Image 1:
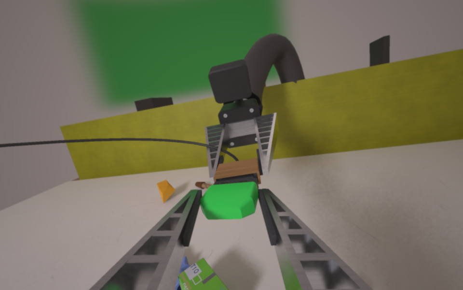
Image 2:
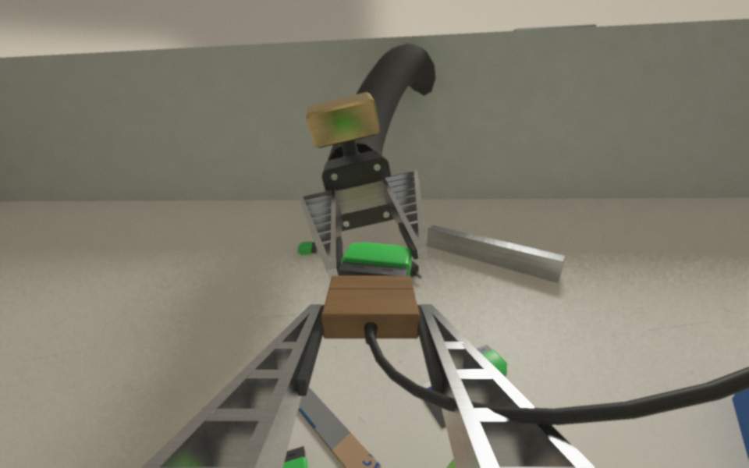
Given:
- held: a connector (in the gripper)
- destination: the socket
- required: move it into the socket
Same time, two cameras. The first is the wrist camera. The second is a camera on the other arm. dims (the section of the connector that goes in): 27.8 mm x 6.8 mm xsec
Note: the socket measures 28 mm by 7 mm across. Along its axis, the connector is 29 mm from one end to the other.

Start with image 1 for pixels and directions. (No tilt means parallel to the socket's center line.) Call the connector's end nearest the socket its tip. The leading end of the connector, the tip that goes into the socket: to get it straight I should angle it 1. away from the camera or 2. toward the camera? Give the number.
1
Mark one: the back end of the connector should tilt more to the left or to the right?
right
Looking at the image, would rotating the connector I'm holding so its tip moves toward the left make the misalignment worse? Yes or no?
No
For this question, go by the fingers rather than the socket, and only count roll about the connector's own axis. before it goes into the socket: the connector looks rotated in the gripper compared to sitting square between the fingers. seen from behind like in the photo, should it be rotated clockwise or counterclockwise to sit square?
clockwise
